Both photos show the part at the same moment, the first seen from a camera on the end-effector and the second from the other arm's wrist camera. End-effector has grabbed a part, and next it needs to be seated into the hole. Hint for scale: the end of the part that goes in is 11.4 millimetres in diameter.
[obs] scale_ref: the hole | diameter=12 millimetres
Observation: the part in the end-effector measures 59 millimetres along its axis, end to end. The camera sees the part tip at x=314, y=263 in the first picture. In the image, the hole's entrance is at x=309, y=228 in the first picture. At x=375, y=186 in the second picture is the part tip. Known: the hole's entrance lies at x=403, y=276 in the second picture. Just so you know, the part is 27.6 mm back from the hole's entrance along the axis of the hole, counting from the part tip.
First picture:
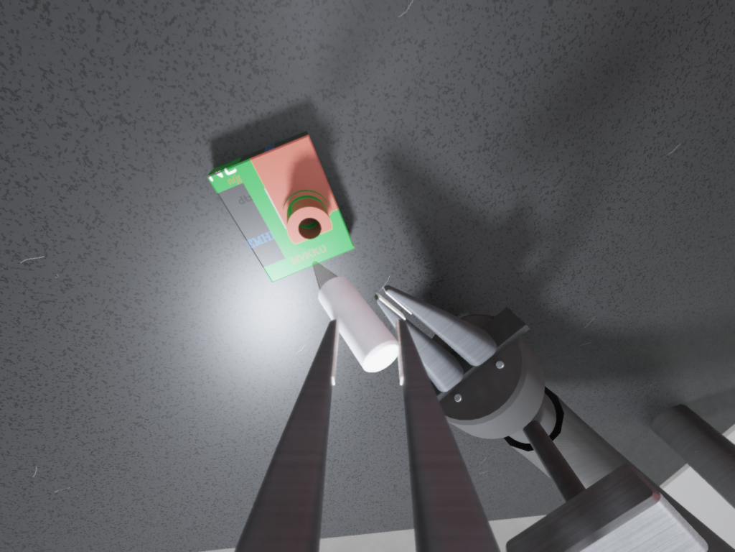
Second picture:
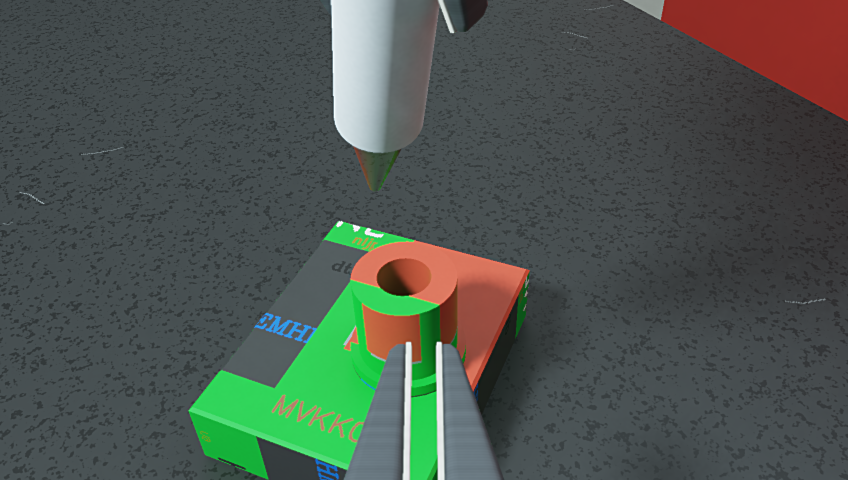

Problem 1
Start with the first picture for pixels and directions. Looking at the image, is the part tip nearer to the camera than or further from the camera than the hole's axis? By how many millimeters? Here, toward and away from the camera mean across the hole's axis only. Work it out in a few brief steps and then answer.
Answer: The first picture: leading end at x=314, y=263, hole at x=309, y=228
The second picture: leading end at x=375, y=186, hole at x=403, y=276
Let g be the gap along the axis, d the offset away from the first picture's camera, and s the offset to the right in the first picture
s ≈ -0.7 mm
In the first picture it looks 15.6 mm out along the axis: 0.37 g + 0.93 d + 0.01 s = 15.6
In the second picture it looks 17.4 mm out along the axis: 0.72 g - 0.52 d - 0.46 s = 17.4
Solving: g = 27.8 mm, d = 5.7 mm
Answer: Further, 5.7 mm

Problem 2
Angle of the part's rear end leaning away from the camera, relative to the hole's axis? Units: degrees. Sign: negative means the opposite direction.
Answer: 12

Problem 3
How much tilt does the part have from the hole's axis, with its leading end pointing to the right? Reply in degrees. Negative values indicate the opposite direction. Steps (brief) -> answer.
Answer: Leading end at x=314, y=263
50 mm back along its center line: x=370, y=340
If it were straight, that would be at x=326, y=334
The difference has a component of 43.3 px to the right
At about 2.94 px/mm, that's 43.3 / 2.94 = 14.7 mm
Its rear end leans asin(14.7 / 50) = 17° that way, so its leading end points to the left
Answer: -17
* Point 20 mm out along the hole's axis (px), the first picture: x=312, y=244
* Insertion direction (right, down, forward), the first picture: [-0.22, -0.50, 0.84]
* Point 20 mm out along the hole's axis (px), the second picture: x=399, y=204
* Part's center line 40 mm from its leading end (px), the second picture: x=383, y=33
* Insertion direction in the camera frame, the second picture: [0.03, 0.76, 0.65]
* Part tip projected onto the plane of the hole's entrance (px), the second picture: x=384, y=290
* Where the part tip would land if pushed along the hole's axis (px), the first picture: x=310, y=239
